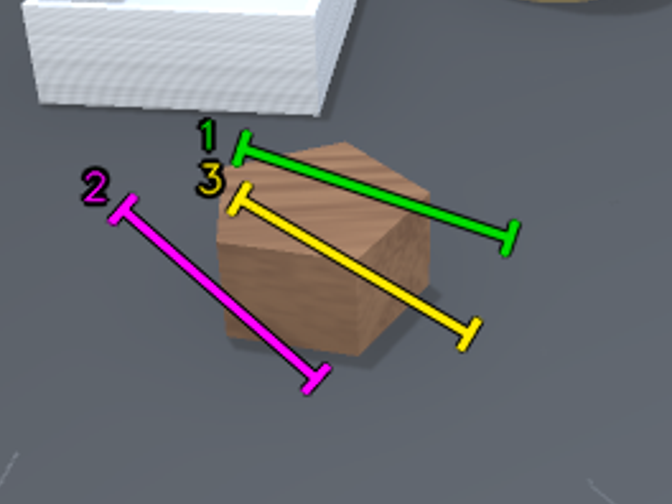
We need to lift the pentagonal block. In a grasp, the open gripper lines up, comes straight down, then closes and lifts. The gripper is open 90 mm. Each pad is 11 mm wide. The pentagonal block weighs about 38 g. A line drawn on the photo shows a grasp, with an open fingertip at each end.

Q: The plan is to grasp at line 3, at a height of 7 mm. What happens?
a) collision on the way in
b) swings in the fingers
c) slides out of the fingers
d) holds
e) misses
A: d
